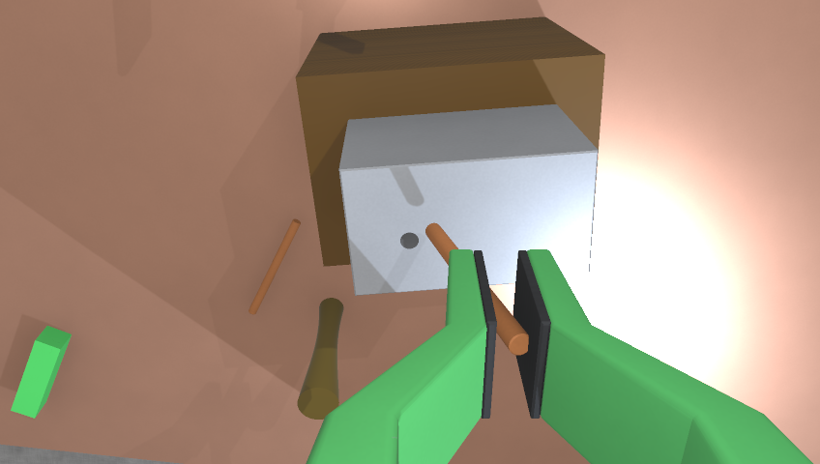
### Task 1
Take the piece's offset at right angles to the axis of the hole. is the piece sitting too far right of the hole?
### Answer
yes

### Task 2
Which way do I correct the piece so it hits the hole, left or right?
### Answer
left

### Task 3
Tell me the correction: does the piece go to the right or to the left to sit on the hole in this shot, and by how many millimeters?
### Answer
To the left, 6.9 millimeters

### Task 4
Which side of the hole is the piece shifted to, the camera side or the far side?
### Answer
The camera side, 5.8 mm.

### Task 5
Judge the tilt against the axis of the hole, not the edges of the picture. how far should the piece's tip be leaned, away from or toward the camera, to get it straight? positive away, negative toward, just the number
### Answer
-6°

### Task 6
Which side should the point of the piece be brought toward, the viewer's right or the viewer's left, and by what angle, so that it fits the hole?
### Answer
The viewer's right, 12°
